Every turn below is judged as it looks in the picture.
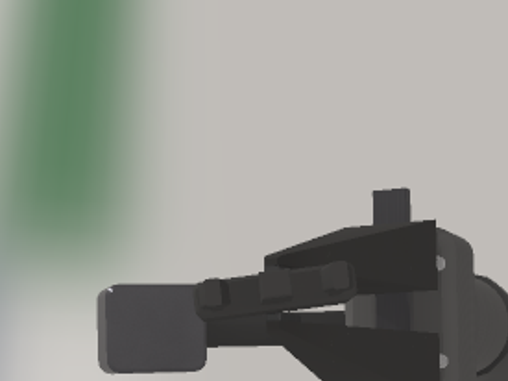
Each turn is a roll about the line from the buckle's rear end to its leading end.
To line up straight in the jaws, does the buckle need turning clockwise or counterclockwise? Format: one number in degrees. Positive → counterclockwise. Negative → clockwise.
-5.6

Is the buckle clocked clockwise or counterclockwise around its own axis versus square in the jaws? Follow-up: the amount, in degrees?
counterclockwise, 5.6°
